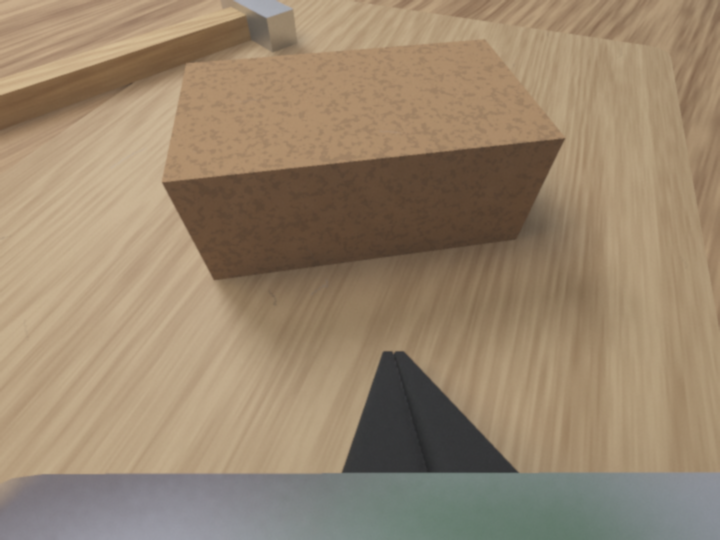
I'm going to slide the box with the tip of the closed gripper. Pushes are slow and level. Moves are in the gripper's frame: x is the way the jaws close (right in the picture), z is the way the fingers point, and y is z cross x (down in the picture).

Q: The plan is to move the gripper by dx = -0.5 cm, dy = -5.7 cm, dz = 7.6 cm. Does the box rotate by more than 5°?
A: Yes.

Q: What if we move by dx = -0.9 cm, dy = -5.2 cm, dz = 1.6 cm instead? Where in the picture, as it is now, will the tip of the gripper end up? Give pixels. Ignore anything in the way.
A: (364, 192)

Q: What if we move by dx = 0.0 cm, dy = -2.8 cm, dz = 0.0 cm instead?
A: (395, 280)
